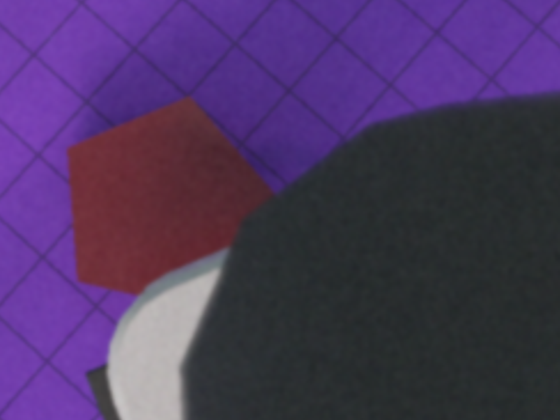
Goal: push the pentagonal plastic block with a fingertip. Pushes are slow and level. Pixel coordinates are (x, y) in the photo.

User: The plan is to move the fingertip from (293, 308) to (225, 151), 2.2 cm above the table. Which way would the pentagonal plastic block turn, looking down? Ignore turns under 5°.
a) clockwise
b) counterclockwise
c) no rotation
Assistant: b
